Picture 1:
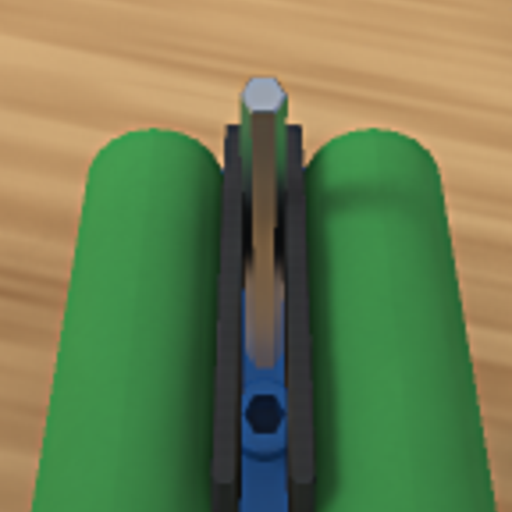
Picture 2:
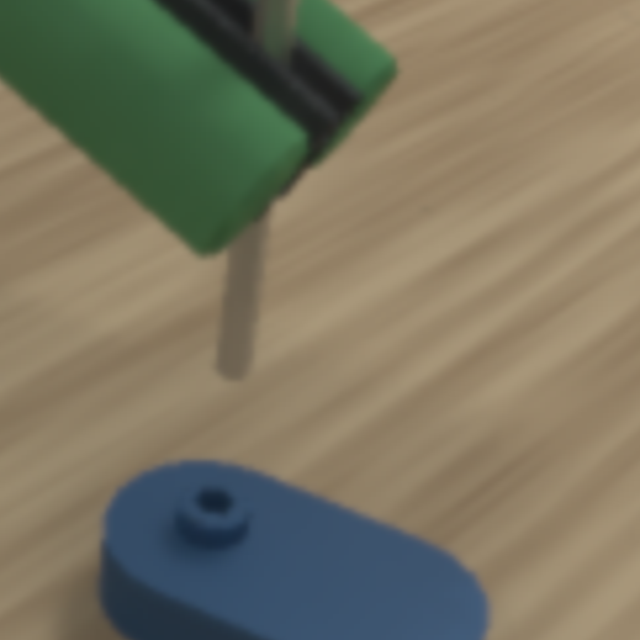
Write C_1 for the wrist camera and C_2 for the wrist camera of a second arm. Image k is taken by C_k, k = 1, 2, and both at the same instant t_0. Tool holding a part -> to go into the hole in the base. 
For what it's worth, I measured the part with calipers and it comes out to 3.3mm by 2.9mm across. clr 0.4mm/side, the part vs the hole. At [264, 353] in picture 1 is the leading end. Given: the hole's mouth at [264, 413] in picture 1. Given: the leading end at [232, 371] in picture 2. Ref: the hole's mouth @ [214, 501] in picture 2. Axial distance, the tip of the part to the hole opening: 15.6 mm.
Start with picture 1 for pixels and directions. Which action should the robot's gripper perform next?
It's lined up and straight, so slide it straight in.
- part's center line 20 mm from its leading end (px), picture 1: [264, 263]
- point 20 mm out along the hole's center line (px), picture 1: [264, 337]
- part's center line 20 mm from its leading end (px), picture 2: [255, 183]
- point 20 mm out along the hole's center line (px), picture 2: [235, 331]
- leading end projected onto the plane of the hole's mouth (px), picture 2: [216, 502]
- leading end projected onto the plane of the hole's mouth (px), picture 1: [264, 411]
